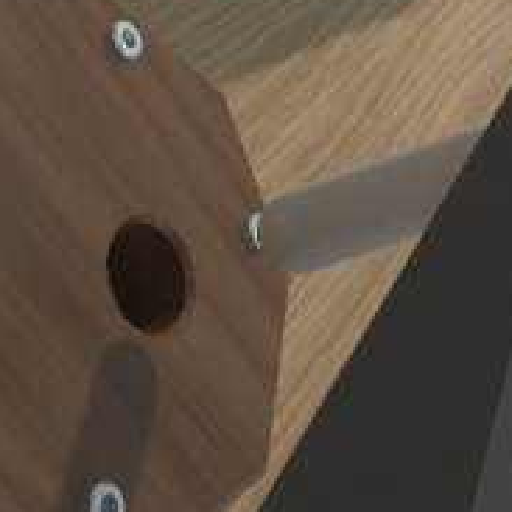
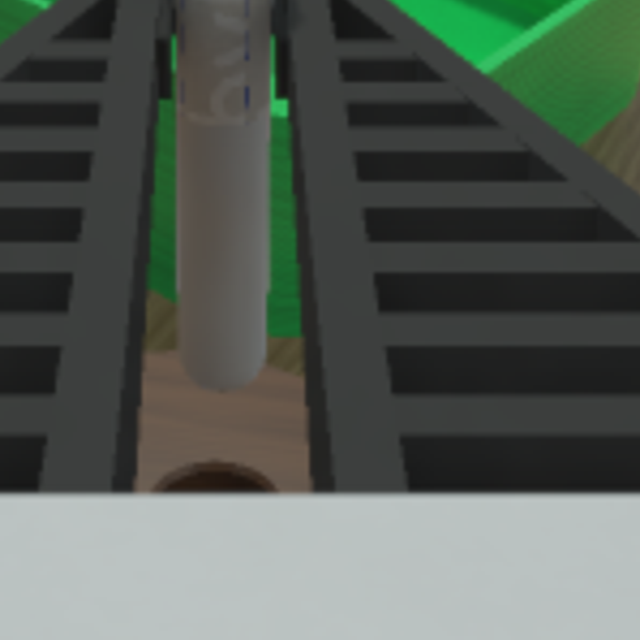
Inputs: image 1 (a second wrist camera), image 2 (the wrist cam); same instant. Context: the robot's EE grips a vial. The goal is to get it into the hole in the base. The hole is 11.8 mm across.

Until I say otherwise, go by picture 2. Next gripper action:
It's lined up and straight, so guide it straight in.
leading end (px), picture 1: [266, 242]
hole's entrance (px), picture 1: [153, 275]
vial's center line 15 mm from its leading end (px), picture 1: [394, 198]
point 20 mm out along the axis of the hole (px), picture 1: [316, 219]
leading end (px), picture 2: [221, 384]
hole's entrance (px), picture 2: [214, 501]
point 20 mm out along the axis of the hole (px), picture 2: [214, 326]
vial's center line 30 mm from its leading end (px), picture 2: [223, 99]
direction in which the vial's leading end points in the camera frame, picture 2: [0.00, 0.93, 0.38]
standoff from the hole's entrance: 13.5 mm
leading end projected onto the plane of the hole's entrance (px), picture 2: [221, 501]
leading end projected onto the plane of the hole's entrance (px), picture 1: [157, 279]
